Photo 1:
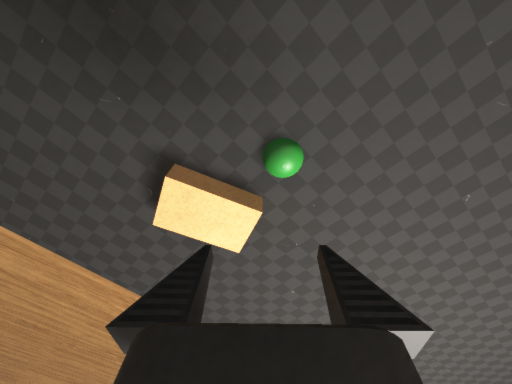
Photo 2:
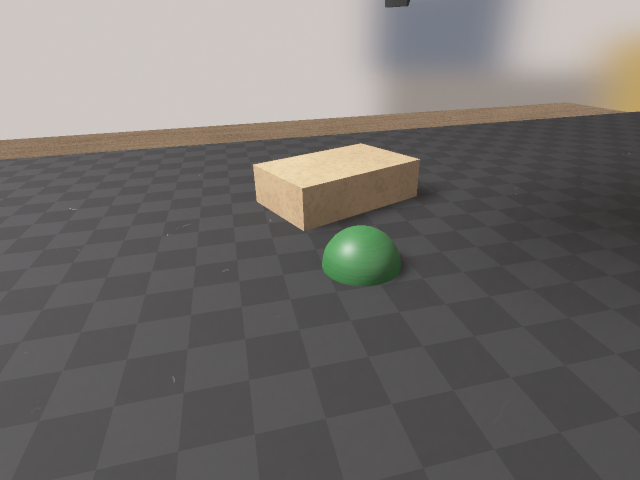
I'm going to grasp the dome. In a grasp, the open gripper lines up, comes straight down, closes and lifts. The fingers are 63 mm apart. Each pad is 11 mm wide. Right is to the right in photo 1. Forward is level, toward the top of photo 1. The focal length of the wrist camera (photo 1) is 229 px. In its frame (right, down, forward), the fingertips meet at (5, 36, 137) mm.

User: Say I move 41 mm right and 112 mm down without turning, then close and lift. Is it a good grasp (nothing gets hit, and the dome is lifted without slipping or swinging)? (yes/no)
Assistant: no

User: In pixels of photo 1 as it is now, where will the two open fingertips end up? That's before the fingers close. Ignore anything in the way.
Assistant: (273, 168) and (336, 167)

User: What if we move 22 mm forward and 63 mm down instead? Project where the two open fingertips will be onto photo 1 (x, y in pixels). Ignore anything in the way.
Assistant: (224, 171) and (305, 170)

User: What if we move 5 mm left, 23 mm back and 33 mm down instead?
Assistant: (217, 240) and (298, 240)

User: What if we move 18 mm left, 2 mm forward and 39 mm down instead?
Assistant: (198, 209) and (283, 209)

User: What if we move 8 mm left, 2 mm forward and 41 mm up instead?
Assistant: (178, 317) and (320, 318)
